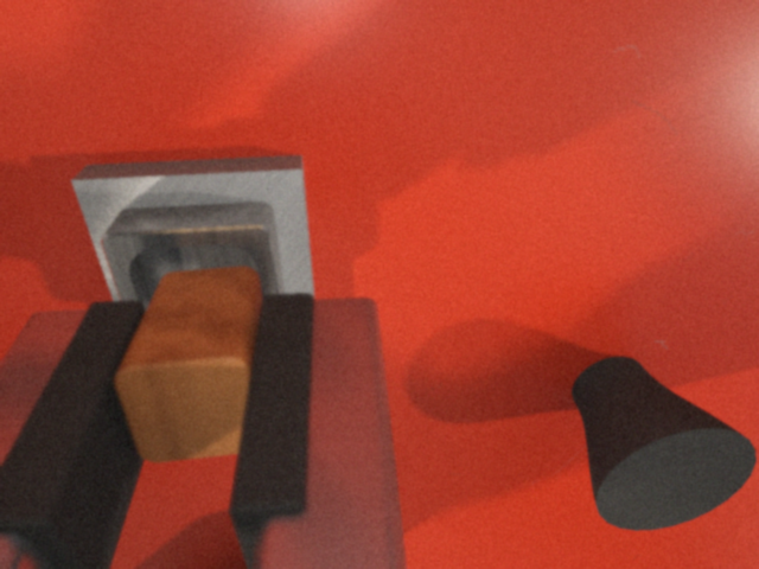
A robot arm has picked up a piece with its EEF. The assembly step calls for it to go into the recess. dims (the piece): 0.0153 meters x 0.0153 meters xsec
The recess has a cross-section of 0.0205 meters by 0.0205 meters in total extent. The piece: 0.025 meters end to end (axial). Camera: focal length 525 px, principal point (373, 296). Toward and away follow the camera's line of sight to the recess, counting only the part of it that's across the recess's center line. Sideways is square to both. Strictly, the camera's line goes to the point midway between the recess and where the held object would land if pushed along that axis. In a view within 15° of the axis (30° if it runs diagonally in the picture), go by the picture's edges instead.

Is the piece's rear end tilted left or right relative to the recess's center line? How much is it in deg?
0°

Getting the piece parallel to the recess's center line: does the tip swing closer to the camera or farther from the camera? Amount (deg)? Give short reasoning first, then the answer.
Tip at (216, 309)
20 mm back along its center line: (197, 387)
If it were straight, that would be at (194, 397)
The difference has a component of 10.5 px closer to the camera
At about 5.59 px/mm, that's 10.5 / 5.59 = 1.9 mm
Its rear end leans asin(1.9 / 20) = 5° that way, so its tip points farther from the camera
So: closer, 5°

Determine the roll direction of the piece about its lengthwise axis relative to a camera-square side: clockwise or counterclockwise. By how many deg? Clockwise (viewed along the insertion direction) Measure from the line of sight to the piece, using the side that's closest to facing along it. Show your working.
Across its tip, its midline runs from (170, 313) to (261, 305)
Square to the camera, that would run from (170, 300) to (260, 319)
So it's rolled about 20° counterclockwise
So: counterclockwise, 20°

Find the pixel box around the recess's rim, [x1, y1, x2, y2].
[121, 242, 269, 350]

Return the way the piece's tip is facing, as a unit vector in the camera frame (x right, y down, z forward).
[-0.14, -0.48, 0.87]

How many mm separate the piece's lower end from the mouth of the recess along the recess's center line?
4.4 mm

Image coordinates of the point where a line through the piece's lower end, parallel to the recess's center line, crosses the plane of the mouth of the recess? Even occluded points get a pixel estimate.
(220, 294)

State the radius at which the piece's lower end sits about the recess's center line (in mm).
3.5 mm
